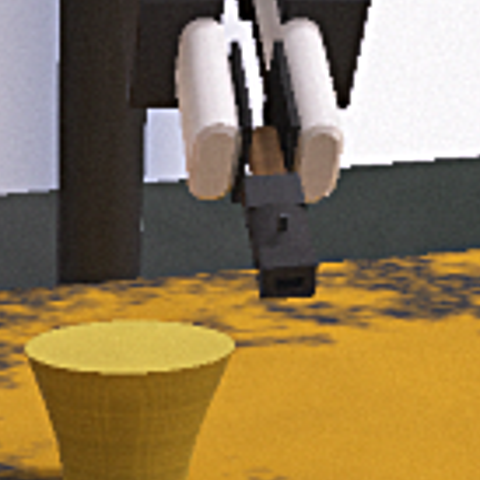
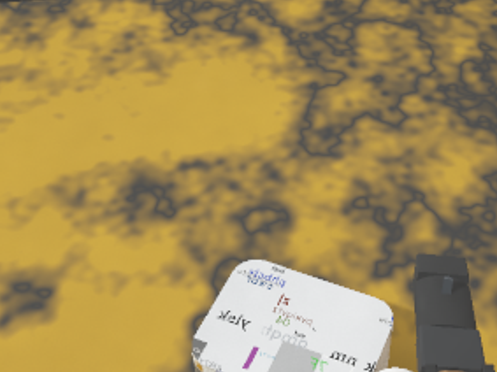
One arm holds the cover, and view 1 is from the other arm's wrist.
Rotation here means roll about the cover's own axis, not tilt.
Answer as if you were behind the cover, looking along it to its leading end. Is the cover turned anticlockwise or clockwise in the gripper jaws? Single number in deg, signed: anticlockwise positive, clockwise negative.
-6
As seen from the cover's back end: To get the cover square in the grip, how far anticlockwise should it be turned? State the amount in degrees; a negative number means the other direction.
+6
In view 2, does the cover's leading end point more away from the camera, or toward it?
away
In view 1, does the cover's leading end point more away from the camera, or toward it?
toward
